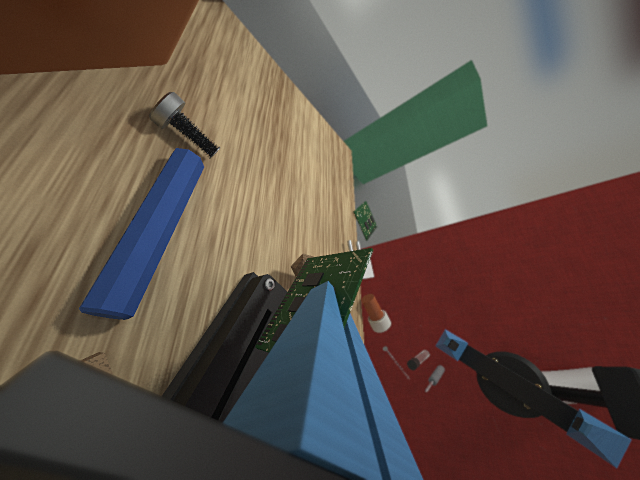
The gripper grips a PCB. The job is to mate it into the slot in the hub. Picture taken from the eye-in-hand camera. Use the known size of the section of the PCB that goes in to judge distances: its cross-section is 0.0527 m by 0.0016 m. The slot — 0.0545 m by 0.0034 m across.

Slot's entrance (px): [243, 362]
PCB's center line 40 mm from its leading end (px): [348, 298]
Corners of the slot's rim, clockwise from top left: [267, 309], [271, 312], [209, 437], [202, 434]
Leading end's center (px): [285, 297]
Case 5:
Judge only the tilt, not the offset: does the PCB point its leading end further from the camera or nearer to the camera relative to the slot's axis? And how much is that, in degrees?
Further, 5.0°
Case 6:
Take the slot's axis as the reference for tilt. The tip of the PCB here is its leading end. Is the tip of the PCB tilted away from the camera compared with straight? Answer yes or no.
yes
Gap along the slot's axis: 14.4 mm
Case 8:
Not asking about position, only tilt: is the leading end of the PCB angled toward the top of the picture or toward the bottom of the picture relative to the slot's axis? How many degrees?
Up, 7.3°
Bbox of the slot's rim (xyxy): [202, 309, 271, 437]
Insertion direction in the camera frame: [-0.77, 0.25, 0.59]
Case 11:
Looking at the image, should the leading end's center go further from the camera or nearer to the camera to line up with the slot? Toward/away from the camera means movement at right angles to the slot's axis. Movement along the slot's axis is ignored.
Nearer
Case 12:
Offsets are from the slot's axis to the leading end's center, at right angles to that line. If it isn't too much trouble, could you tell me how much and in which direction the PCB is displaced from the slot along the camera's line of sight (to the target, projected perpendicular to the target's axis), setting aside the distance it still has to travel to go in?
12.6 mm away from the camera
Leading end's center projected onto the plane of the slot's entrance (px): [267, 300]
